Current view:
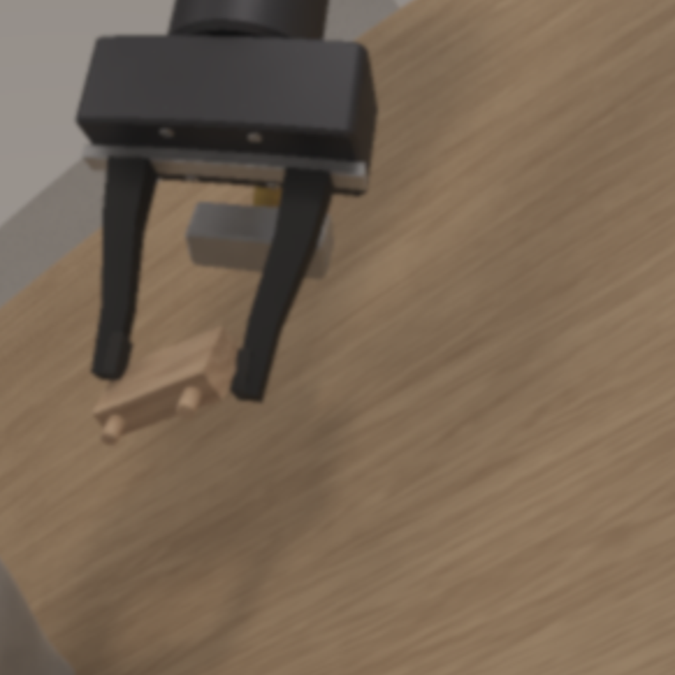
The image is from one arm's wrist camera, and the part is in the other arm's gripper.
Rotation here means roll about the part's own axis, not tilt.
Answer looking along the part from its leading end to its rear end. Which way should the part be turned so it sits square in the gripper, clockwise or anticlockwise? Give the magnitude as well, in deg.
clockwise, 30°

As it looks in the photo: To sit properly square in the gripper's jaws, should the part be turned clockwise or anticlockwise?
clockwise
